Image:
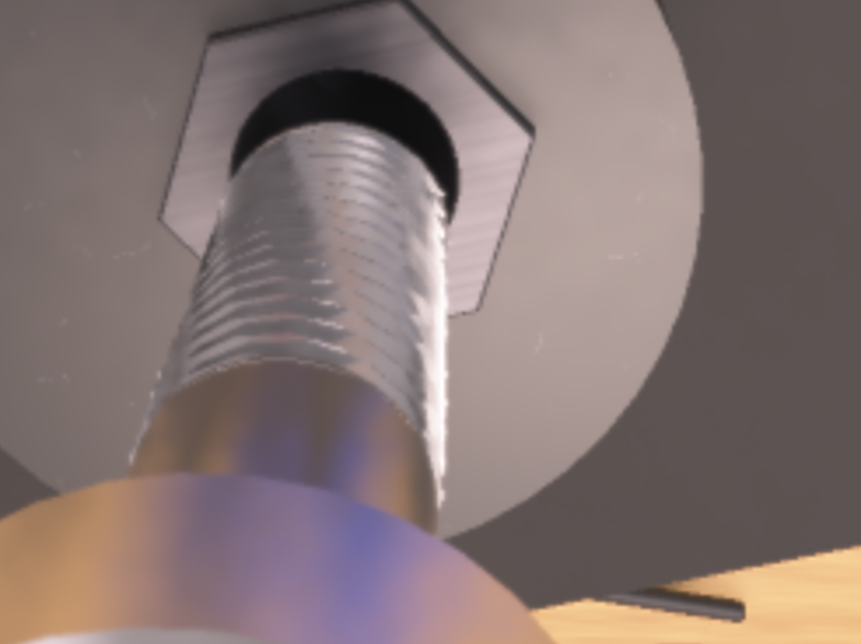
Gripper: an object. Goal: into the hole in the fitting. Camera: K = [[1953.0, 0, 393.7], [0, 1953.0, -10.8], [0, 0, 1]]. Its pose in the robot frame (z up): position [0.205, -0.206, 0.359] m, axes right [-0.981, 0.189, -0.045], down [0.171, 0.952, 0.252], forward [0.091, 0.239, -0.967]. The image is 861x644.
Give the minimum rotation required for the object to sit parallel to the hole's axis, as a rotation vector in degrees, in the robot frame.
[0, 0, 0]
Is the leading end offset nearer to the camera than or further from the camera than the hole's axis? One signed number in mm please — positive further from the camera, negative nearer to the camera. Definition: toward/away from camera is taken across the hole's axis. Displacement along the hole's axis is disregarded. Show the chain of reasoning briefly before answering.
Leading end at [334, 227], hole at [344, 179]
Gap along the axis ≈ 10.6 mm
Pushed straight in, it lands at [343, 184]
Its miss has a component of 4.6 px further from the camera
Scale that way ≈ 10.42 px/mm
Offset = 4.6 / 10.42 = 0.4 mm
Answer: 0.4
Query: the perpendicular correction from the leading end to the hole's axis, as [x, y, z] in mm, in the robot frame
[-0.2, -0.4, 0.0]
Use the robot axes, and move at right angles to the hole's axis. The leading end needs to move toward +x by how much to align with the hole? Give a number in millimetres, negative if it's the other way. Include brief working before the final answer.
Move to the right ≈ 0.0 mm, along [-0.93, 0.37, 0.00]
Move further from the camera ≈ -0.4 mm, along [0.37, 0.93, 0.00]
x: 0.0 × -0.93 + -0.4 × 0.37 = -0.1 mm
Answer: -0.1
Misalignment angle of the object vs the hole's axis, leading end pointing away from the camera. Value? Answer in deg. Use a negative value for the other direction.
0
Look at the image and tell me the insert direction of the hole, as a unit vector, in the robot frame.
[0.00, 0.00, -1.00]
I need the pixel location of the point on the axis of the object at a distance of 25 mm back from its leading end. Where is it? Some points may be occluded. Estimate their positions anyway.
[310, 354]
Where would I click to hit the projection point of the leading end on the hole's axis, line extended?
[335, 222]
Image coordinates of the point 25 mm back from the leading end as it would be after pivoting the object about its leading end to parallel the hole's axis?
[309, 354]
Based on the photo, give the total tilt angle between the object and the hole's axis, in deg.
0°
